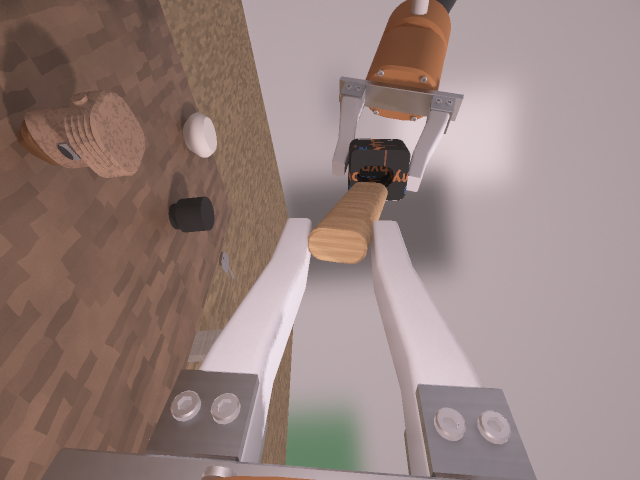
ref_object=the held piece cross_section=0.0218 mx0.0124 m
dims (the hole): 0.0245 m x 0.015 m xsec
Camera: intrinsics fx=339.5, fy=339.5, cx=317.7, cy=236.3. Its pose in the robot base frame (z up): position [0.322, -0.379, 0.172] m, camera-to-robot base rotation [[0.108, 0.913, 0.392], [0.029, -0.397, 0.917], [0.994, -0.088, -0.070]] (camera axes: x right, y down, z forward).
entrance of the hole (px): (375, 177)
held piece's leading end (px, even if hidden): (369, 192)
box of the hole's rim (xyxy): [357, 166, 393, 187]
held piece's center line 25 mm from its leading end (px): (363, 201)
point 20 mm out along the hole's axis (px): (377, 187)
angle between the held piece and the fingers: 19°
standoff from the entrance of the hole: 28 mm
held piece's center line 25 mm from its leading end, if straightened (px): (371, 209)
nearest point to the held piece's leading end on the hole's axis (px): (378, 192)
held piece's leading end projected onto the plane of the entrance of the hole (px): (366, 177)

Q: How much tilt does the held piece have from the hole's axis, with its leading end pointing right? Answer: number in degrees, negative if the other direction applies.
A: +8

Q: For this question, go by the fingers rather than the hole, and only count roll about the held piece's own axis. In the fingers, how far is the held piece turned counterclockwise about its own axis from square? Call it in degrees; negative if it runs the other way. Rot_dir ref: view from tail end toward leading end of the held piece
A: -1

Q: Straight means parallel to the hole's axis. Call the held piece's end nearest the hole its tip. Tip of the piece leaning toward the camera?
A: No

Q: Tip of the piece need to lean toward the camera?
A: Yes

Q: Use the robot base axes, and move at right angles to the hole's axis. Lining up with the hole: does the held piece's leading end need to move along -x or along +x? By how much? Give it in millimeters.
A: 1 mm +x

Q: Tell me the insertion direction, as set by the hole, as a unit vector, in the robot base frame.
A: [-0.09, 0.99, 0.06]

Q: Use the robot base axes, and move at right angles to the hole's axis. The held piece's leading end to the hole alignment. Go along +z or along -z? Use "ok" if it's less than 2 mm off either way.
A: +z

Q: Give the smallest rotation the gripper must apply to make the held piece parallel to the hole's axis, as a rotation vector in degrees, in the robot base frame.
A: [-10, -1, 10]
